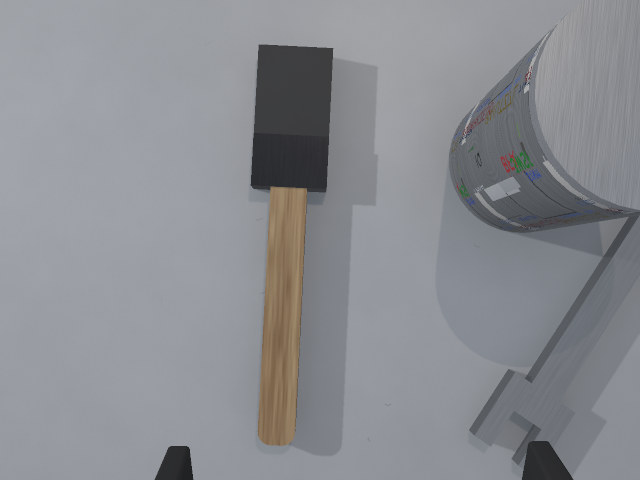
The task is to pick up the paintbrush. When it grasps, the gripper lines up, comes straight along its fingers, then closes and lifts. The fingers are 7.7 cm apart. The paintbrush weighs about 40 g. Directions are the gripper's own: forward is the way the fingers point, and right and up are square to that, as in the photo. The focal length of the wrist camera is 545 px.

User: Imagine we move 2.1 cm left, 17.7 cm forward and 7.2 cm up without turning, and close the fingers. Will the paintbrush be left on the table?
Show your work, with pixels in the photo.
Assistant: Open fingertips: (209, 80) and (368, 79)
Their height above the table: 1.9 cm
Way in: clear.
Between the pads: nothing. They close 0.3 cm short of it.
Answer: Yes
